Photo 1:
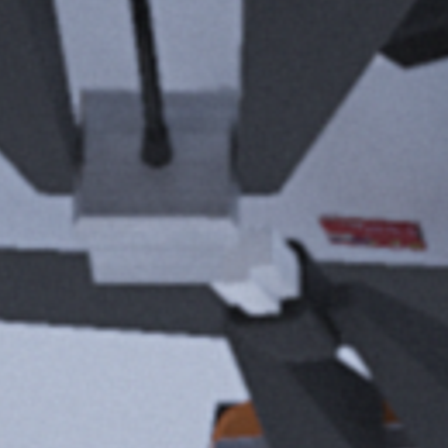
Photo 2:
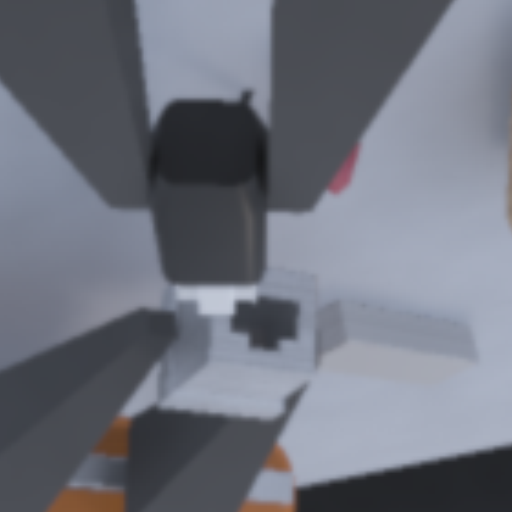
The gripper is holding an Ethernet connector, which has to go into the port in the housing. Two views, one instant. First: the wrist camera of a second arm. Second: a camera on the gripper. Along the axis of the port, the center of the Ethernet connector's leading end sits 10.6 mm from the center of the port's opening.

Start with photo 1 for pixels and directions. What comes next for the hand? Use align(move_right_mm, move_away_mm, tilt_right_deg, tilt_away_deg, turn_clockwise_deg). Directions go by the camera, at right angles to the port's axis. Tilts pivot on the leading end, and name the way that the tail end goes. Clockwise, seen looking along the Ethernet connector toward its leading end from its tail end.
align(-11.7, -1.2, -21, -2, -1)
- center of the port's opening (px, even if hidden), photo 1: (159, 227)
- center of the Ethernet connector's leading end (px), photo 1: (235, 251)
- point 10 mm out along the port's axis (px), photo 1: (160, 253)
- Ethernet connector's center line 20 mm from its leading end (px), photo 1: (273, 290)
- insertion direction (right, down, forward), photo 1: [0.03, -0.44, -0.90]
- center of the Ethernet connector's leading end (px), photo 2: (218, 280)
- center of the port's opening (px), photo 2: (264, 316)
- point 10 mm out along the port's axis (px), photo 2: (289, 297)
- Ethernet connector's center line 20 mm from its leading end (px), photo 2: (213, 224)
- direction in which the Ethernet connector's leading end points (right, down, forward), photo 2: [-0.03, 0.41, 0.91]
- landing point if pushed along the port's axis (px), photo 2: (195, 302)
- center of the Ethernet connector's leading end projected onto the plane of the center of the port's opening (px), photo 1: (239, 223)
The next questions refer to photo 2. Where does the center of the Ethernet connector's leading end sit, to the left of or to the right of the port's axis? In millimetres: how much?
left, 11.8 mm
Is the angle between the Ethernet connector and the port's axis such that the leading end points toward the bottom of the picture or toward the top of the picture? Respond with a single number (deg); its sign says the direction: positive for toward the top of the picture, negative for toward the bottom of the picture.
-1.2
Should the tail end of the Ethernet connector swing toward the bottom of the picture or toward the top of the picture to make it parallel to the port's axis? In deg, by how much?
down, 1.2°
